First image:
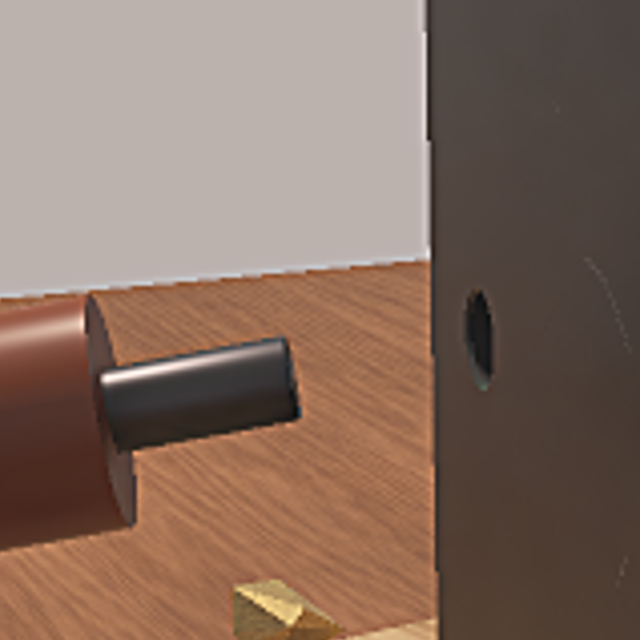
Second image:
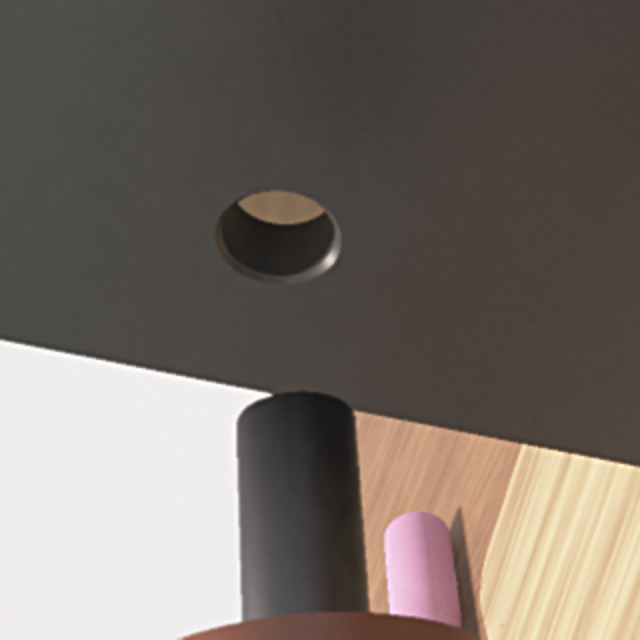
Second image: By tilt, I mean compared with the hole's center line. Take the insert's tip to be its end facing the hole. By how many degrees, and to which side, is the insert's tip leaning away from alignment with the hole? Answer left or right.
7 degrees, left
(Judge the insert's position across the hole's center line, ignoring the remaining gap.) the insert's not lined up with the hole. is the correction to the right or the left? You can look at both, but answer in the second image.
to the left
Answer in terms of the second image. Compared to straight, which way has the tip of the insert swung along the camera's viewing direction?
Toward the camera
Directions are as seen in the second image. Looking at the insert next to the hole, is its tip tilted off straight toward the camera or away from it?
Its tip is tilted off toward the camera.
